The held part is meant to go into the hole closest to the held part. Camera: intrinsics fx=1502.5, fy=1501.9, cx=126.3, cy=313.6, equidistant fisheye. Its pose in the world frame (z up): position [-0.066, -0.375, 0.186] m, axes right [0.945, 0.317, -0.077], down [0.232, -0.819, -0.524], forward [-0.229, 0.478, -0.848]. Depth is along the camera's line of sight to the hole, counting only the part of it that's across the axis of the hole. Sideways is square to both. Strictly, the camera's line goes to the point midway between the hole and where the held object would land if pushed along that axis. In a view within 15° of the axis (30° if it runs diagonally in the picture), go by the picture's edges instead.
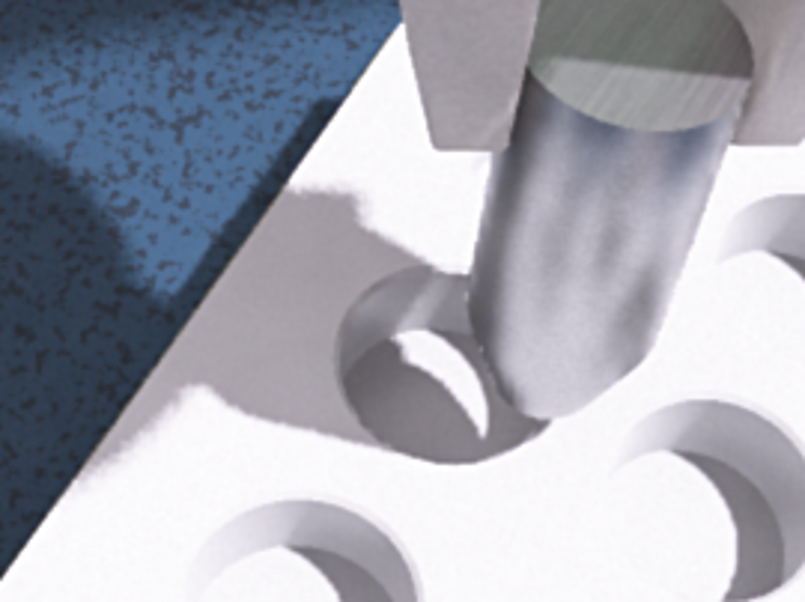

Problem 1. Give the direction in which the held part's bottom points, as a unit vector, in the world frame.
[0.01, -0.06, -1.00]

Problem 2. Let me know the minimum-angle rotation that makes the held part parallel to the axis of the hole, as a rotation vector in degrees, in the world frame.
[4, 1, 0]

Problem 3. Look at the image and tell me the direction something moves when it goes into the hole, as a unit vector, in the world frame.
[0.00, 0.00, -1.00]

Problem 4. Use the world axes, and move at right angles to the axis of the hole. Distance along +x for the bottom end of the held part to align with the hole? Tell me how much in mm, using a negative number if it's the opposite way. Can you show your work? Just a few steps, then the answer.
Move right ≈ -11.0 mm, along [1.00, -0.03, 0.00]
Move farther from the camera ≈ 2.2 mm, along [0.03, 1.00, 0.00]
x: -11.0 × 1.0 + 2.2 × 0.03 = -10.9 mm
So: -10.9

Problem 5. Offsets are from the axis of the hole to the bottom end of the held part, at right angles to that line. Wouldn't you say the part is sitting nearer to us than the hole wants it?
Yes

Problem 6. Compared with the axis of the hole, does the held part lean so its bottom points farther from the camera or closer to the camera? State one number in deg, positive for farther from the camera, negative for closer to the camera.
-4

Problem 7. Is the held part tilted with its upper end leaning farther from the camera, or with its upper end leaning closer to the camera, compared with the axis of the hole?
farther
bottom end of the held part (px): (545, 370)
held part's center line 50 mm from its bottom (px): (632, 51)
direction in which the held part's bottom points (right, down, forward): [0.07, 0.58, 0.81]
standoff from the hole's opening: 7.3 mm
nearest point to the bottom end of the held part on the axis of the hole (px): (456, 328)
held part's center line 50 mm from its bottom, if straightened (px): (634, 79)
